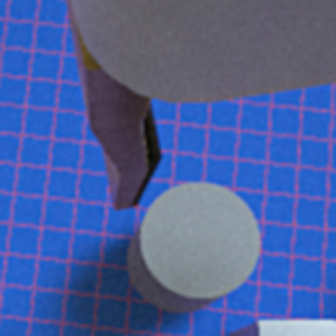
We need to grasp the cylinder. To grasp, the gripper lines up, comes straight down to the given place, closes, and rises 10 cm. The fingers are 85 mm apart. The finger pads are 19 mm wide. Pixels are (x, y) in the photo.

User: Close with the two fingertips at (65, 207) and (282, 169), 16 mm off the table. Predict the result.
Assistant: It slips out as the fingers close.
